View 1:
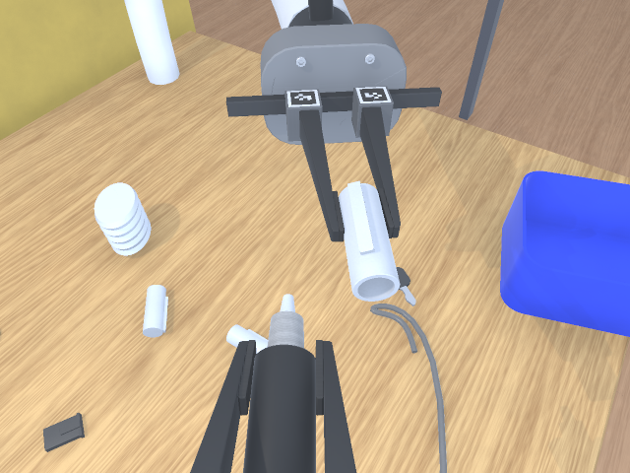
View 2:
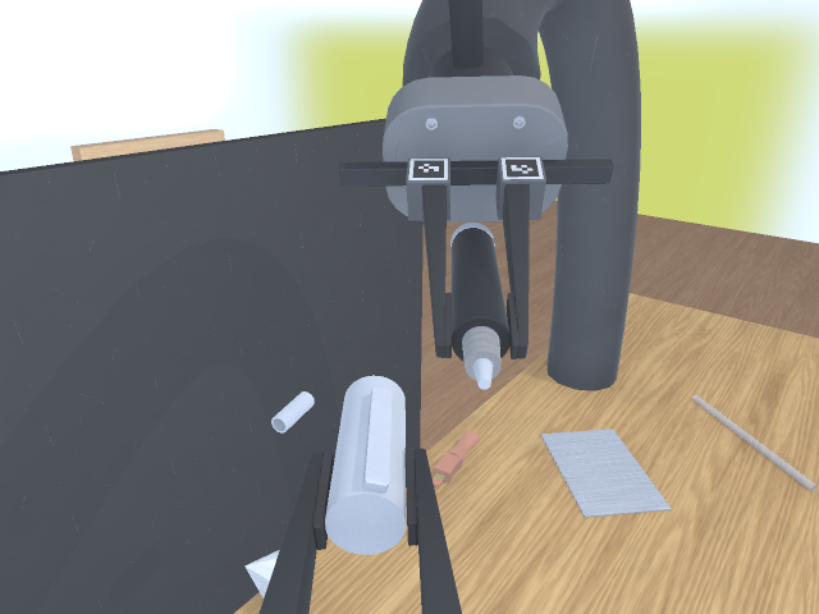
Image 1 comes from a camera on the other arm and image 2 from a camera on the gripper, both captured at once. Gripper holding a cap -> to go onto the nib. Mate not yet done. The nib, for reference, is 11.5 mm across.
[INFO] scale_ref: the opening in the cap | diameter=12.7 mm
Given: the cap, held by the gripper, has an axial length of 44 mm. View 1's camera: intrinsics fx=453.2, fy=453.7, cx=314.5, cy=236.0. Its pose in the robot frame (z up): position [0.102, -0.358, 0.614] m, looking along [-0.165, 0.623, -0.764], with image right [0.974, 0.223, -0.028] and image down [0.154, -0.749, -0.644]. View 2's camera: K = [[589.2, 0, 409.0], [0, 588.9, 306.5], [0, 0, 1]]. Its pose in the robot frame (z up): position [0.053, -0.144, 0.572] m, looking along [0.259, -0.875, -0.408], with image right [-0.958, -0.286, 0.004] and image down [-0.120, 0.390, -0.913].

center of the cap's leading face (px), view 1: (376, 288)
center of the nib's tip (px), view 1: (288, 297)
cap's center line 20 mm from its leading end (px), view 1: (367, 243)
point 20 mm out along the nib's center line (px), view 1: (290, 251)
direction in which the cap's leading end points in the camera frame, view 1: [0.07, 0.75, -0.66]
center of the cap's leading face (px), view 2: (374, 401)
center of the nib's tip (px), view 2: (484, 384)
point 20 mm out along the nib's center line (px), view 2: (488, 431)
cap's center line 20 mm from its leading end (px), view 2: (371, 448)
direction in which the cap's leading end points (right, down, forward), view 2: [-0.01, -0.42, 0.91]
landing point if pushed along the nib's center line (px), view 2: (377, 389)
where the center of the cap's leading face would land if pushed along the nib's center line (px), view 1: (377, 301)

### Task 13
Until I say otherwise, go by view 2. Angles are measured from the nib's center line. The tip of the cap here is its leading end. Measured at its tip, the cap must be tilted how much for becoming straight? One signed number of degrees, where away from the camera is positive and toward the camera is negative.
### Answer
-3°

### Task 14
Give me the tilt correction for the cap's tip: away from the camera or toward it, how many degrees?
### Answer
Toward the camera, 3°

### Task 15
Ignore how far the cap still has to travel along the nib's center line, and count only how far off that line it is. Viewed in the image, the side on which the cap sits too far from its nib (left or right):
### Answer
Left

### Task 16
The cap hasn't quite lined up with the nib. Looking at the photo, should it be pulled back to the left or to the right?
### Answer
It should be pulled back to the right.

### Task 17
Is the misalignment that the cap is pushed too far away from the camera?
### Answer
Yes

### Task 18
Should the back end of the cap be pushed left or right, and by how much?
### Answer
Left, 4°

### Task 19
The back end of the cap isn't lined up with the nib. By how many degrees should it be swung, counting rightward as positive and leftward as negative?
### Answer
-4°

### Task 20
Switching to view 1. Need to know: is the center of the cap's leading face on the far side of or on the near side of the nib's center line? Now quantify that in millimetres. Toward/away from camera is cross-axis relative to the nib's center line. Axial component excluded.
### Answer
3.8 mm to the far side
